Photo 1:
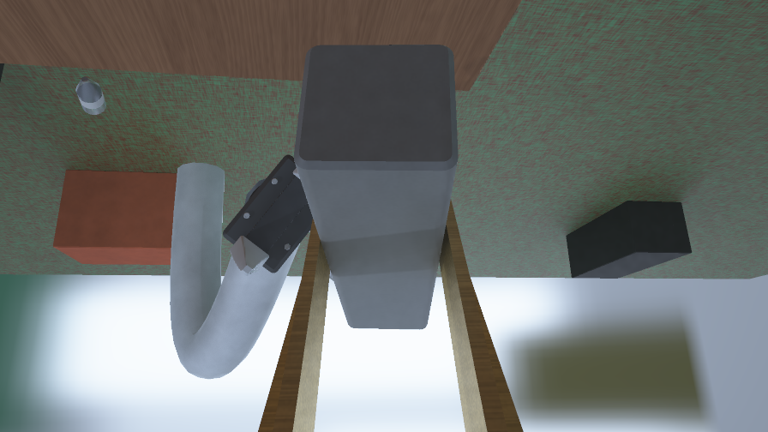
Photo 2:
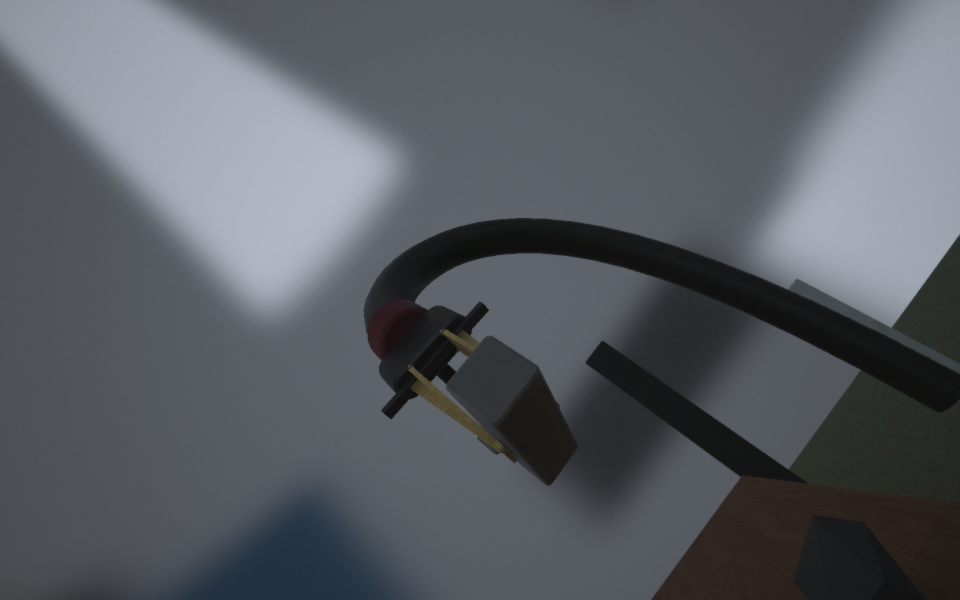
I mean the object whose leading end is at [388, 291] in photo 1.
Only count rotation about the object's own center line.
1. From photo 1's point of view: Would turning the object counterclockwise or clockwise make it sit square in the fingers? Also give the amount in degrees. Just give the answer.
3° counterclockwise
